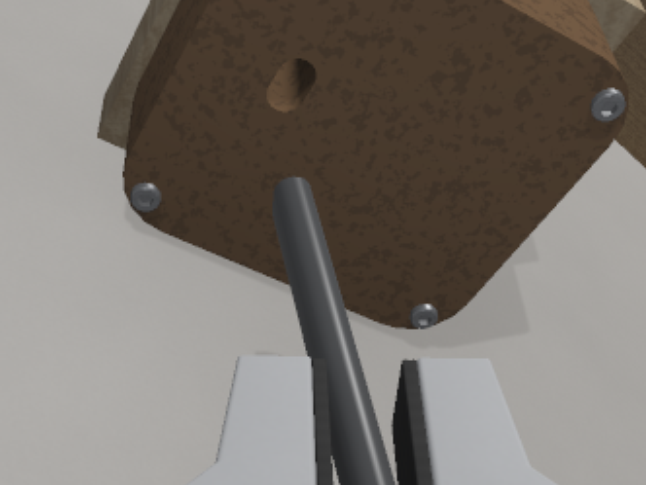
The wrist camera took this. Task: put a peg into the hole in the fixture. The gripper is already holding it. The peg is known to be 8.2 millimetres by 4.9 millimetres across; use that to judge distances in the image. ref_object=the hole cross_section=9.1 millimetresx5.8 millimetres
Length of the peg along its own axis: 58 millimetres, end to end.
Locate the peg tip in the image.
[291, 201]
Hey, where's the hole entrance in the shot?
[291, 85]
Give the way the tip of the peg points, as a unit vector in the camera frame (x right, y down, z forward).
[-0.14, -0.78, 0.60]
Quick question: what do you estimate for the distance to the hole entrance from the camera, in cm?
17.2 cm
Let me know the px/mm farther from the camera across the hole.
6.1
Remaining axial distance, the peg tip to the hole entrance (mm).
30 mm
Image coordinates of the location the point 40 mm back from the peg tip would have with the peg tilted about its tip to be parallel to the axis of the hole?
[300, 425]
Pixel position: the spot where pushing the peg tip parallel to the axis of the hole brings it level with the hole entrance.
[286, 83]
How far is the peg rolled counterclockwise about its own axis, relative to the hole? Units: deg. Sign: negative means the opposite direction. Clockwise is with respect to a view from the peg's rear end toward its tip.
28
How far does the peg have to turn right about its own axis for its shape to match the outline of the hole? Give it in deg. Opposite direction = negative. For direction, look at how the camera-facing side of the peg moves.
28
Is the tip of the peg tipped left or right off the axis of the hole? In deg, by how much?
left, 9 deg
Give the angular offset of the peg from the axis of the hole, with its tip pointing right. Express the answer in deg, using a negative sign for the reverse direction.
-9
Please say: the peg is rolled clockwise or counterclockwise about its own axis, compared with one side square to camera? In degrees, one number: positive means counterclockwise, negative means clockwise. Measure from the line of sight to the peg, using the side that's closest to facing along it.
-14
